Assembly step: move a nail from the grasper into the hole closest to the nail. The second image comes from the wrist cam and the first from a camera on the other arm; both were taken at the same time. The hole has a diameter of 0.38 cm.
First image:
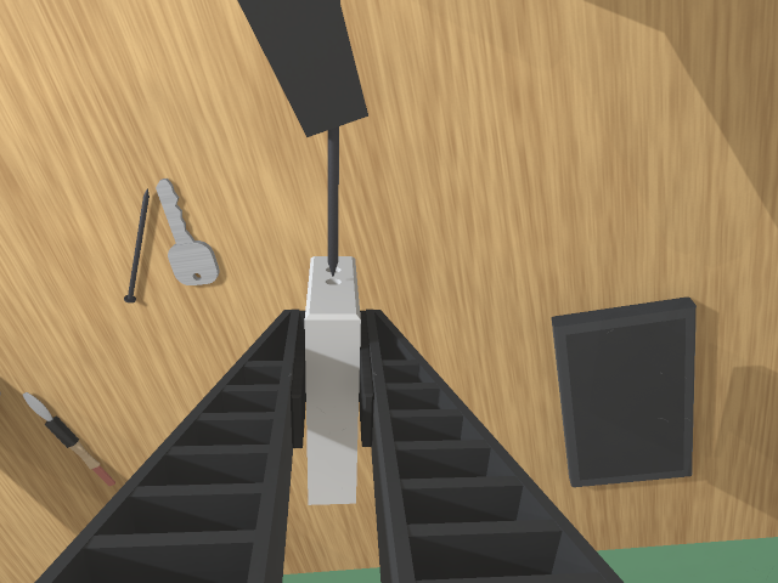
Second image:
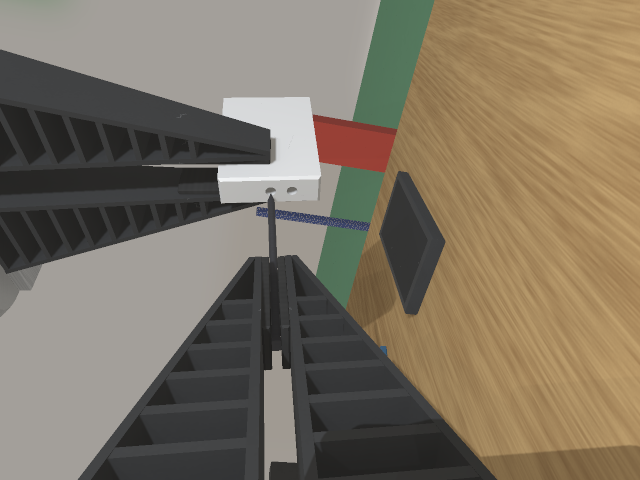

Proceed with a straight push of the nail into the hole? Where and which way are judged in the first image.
Yes. It's lined up and straight, so guide it straight in.
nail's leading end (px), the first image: (332, 276)
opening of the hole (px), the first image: (333, 281)
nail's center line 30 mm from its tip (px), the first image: (333, 148)
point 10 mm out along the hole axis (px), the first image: (333, 242)
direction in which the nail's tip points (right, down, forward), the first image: [-0.04, 0.91, 0.41]
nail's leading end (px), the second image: (270, 193)
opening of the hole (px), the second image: (270, 191)
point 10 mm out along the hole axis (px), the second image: (271, 211)
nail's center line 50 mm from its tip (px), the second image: (275, 313)
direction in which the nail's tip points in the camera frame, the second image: [-0.09, -0.73, 0.67]
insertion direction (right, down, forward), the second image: [-0.09, -0.73, 0.67]
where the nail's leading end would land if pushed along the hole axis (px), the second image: (270, 191)
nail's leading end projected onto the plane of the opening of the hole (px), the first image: (332, 281)
